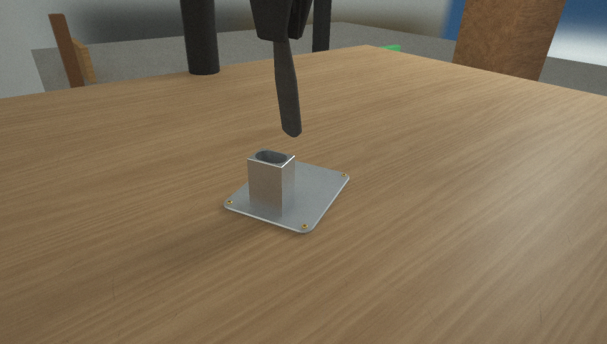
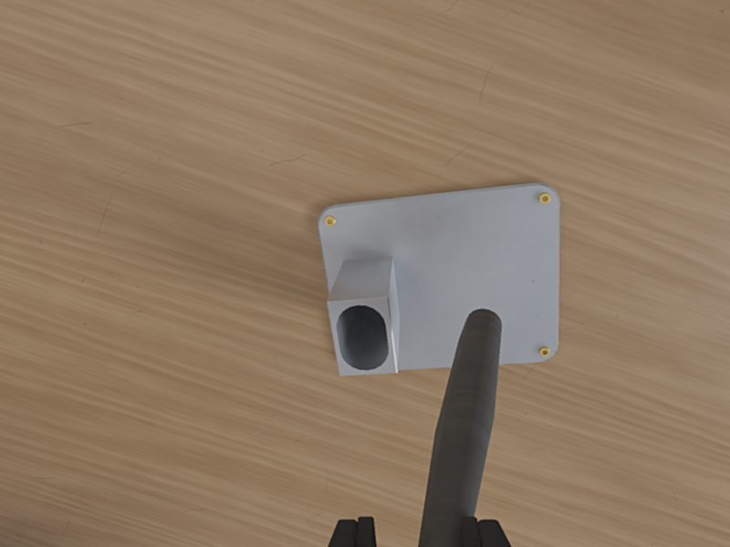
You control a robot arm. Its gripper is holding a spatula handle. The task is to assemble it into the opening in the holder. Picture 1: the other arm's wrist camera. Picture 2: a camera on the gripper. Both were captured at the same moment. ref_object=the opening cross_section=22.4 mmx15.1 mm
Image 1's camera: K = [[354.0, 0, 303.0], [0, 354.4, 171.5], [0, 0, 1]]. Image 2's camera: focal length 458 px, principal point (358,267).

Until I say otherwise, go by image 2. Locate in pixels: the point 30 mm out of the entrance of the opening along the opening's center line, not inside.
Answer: (350,398)
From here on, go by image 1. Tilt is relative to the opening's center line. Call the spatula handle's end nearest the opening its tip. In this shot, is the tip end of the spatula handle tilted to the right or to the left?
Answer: It's tilted to the right.
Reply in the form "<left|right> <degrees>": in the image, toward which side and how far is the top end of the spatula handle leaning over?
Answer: left 6.5
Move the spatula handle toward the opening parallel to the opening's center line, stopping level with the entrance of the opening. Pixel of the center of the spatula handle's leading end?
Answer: (292,137)
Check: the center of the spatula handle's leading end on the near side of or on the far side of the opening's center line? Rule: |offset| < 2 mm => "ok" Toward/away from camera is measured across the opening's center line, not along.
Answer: far side
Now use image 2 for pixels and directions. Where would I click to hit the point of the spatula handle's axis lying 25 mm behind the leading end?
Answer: (472,376)
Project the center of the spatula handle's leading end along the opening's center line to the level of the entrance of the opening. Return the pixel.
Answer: (479,324)
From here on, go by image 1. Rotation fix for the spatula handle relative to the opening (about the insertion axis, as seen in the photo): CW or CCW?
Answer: CCW
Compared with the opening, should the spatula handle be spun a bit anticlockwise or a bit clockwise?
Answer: anticlockwise
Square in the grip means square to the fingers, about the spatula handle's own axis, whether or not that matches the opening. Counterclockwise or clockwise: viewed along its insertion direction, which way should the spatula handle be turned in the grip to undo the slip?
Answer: It should be turned counterclockwise in the grip.
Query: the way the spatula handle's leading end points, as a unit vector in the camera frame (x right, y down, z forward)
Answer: [0.08, 0.75, 0.65]
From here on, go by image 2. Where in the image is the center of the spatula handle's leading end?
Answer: (480,328)
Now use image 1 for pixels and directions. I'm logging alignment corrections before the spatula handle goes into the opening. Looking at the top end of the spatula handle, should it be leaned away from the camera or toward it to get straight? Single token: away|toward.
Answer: away
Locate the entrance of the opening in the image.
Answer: (271,156)
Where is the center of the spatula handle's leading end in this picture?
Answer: (292,134)
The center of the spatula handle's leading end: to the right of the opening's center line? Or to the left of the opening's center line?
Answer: right
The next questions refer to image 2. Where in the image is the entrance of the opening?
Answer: (362,338)
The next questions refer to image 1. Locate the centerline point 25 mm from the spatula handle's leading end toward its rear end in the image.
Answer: (288,104)
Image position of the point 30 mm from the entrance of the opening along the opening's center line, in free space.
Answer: (270,113)
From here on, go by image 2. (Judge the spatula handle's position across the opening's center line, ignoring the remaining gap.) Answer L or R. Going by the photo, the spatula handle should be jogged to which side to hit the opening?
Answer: L
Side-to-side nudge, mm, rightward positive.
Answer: -34.6 mm
